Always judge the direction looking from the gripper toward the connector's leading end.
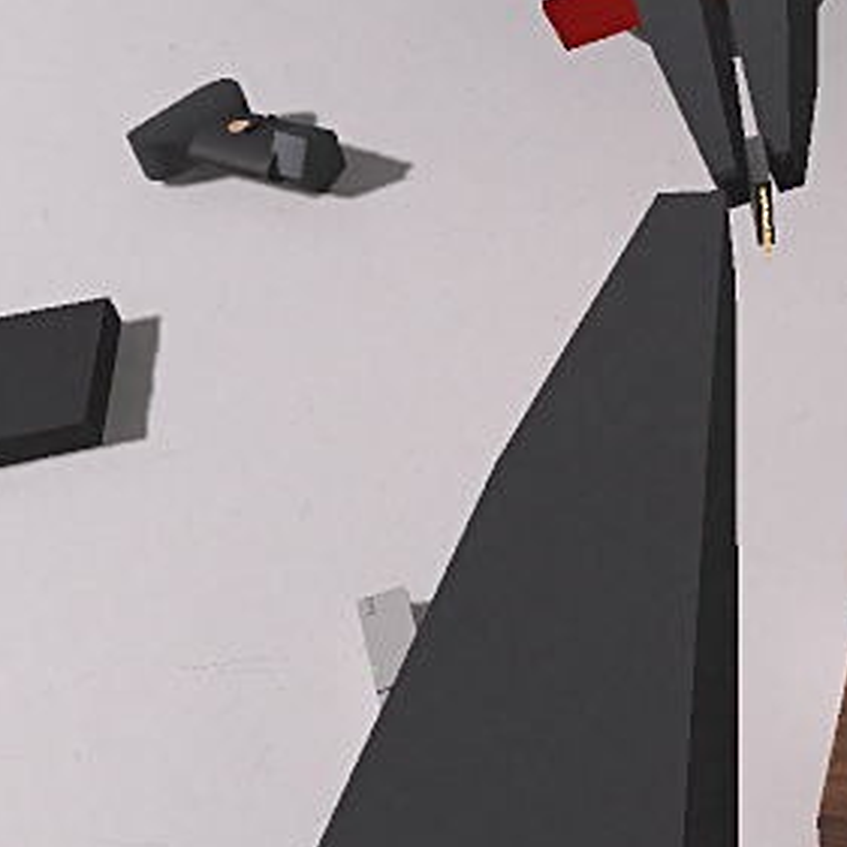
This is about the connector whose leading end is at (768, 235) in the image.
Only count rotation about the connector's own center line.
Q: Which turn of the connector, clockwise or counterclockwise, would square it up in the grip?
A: clockwise
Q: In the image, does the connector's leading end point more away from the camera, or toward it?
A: toward
